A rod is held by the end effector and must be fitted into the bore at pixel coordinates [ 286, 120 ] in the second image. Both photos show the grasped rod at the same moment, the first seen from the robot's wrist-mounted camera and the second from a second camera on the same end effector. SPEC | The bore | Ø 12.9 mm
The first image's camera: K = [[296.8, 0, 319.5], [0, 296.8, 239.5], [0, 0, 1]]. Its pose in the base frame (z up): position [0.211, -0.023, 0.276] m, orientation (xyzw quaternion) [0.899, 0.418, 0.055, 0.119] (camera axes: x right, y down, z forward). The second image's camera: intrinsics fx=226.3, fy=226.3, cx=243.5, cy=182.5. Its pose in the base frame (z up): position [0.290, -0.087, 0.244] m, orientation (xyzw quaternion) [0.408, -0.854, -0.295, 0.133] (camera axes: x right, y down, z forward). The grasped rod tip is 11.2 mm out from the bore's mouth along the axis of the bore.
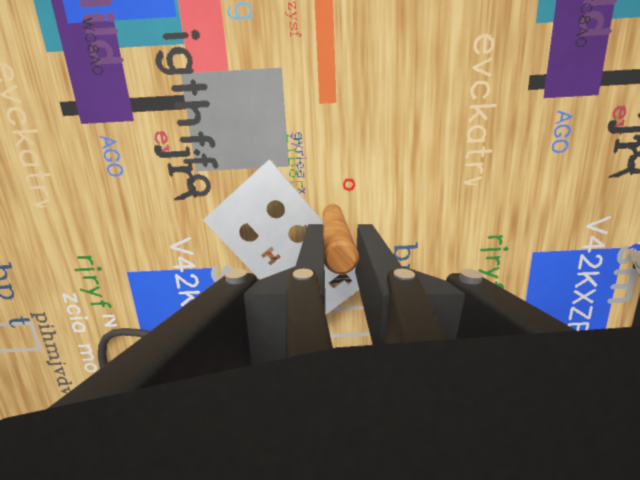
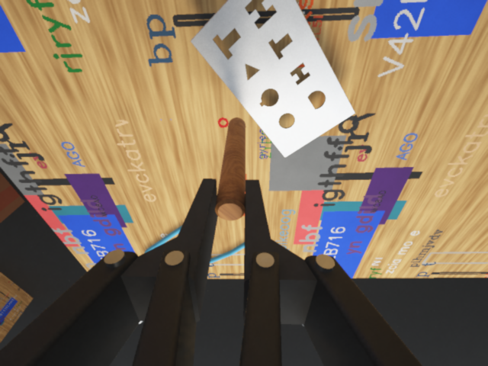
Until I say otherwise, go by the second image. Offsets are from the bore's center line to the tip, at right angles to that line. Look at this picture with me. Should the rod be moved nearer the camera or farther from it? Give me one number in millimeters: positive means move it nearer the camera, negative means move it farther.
-7.6 mm
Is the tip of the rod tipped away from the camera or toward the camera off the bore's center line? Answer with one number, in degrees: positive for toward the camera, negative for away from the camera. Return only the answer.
-0.3
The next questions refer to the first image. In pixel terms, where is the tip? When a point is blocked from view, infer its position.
(332, 213)
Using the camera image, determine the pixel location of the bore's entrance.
(275, 209)
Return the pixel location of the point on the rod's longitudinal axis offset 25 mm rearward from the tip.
(333, 221)
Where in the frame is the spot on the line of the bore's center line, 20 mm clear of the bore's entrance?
(271, 214)
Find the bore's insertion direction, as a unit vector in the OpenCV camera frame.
[0.00, -0.26, 0.97]
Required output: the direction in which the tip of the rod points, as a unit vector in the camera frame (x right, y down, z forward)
[0.01, -0.27, 0.96]
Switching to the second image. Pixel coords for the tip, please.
(237, 125)
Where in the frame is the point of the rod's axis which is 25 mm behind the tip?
(235, 140)
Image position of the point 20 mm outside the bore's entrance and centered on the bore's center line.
(290, 132)
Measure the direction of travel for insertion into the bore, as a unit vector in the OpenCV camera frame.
[0.01, -0.61, 0.79]
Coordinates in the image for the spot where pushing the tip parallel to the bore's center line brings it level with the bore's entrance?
(237, 119)
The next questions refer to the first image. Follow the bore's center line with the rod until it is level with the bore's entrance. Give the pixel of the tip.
(331, 210)
